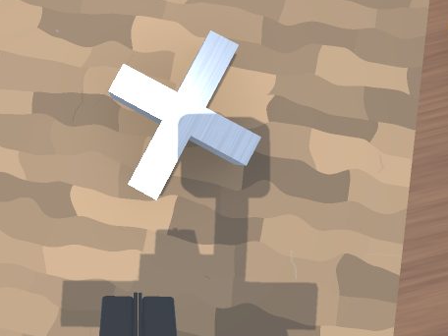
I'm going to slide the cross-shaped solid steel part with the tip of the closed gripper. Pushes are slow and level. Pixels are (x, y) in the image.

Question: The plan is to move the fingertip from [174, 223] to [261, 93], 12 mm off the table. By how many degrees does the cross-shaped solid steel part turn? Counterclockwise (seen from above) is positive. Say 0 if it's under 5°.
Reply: 45
